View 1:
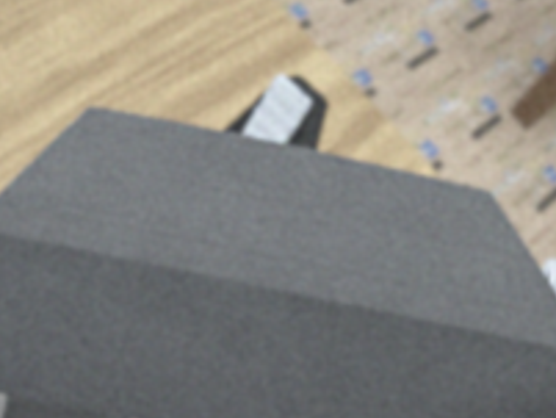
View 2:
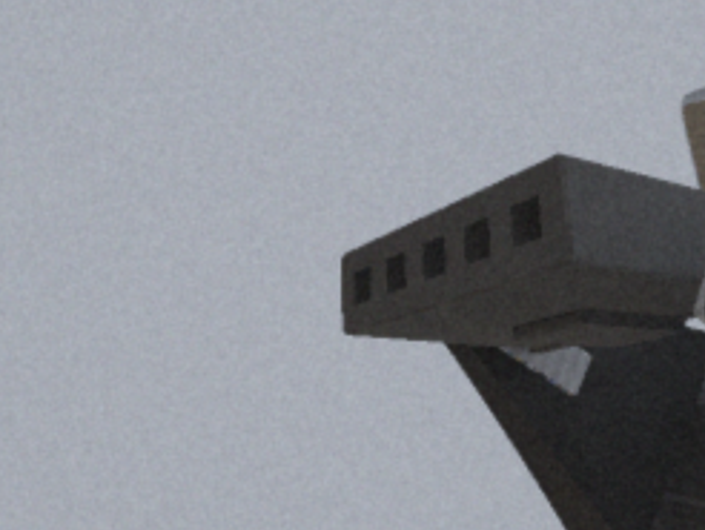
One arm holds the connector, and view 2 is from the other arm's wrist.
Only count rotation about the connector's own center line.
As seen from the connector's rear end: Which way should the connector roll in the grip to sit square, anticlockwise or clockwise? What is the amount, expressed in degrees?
anticlockwise, 12°
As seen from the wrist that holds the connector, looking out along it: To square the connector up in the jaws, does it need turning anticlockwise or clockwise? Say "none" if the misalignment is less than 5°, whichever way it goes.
anticlockwise
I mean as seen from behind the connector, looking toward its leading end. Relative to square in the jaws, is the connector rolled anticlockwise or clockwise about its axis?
clockwise
